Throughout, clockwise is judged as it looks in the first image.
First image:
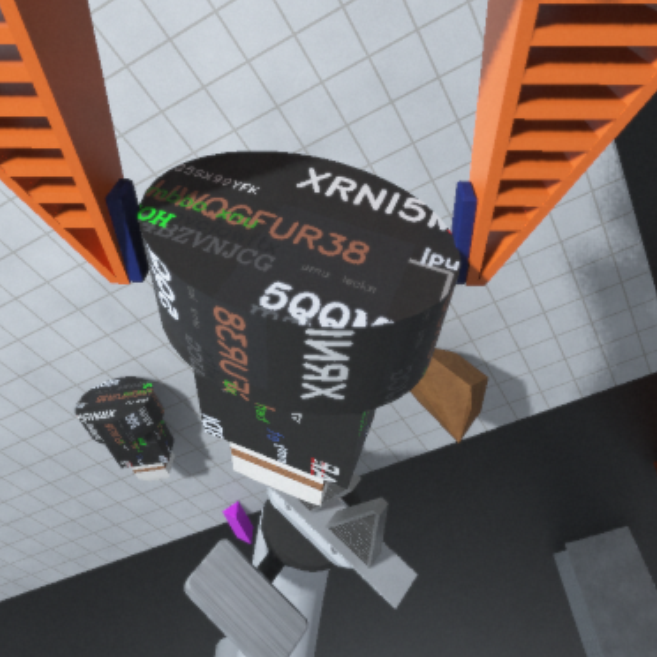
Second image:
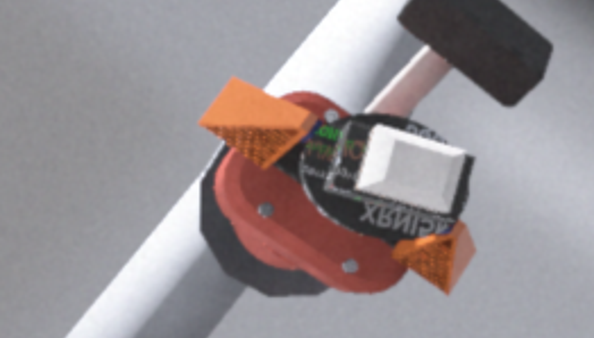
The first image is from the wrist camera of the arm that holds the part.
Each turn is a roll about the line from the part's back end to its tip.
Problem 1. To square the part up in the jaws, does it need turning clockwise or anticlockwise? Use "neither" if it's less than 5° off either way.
Anticlockwise
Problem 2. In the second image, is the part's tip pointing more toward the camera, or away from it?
Toward
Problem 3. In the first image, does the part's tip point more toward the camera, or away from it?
Away
